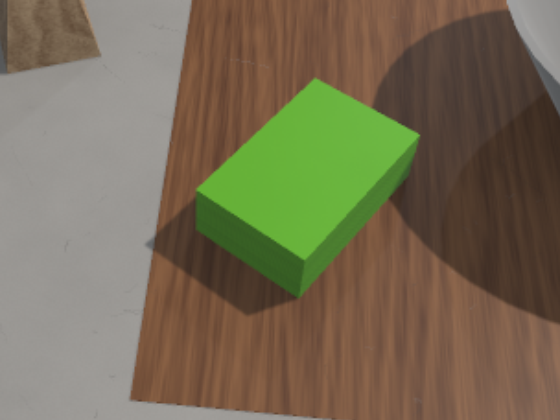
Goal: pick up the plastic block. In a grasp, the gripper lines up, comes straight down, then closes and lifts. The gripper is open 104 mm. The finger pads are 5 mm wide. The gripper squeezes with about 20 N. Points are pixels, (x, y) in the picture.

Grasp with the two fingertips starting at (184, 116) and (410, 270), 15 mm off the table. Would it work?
Yes.
